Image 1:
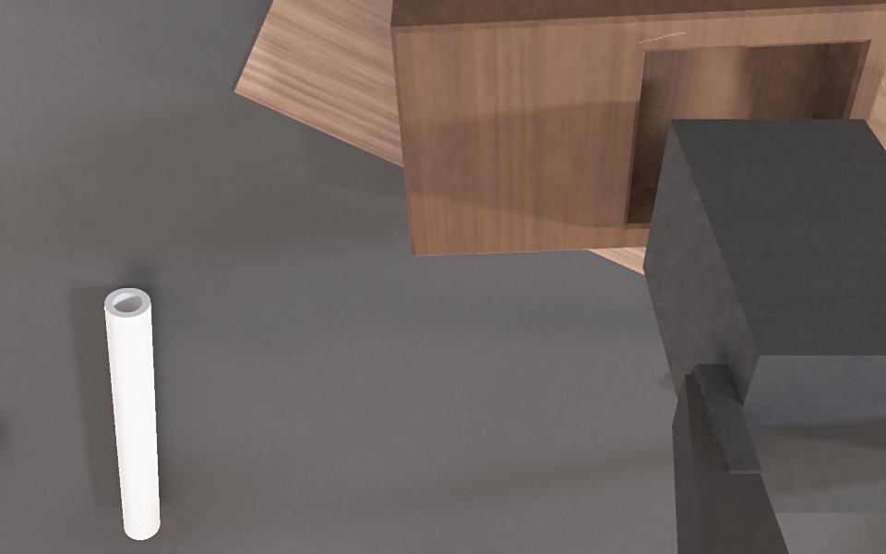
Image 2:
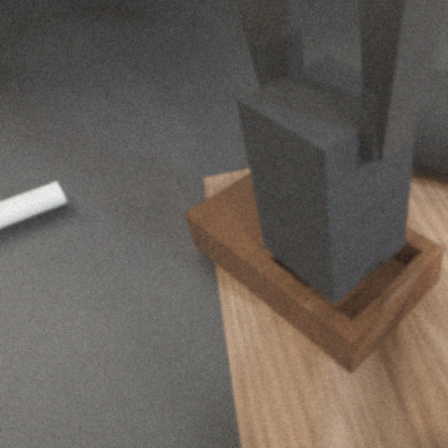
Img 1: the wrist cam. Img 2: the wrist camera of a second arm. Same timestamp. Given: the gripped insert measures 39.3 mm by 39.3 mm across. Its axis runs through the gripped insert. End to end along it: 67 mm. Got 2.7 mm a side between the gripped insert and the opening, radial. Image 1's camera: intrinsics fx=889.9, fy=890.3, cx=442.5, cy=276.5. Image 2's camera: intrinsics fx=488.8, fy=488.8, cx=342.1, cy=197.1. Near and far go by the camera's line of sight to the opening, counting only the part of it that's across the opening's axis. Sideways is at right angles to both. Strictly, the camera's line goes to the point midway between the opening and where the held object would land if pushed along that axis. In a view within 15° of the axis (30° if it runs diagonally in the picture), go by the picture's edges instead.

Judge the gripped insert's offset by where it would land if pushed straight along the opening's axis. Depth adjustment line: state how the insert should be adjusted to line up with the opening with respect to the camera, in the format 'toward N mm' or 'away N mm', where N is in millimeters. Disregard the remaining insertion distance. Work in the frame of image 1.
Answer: toward 7 mm
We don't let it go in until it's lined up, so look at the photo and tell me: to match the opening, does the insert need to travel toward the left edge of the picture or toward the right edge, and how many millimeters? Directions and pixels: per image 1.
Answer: Toward the right edge, 3 mm
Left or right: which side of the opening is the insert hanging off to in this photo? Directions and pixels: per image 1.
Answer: left
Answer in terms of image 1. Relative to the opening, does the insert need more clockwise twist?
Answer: No.
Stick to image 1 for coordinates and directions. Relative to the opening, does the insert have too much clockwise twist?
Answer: Yes.
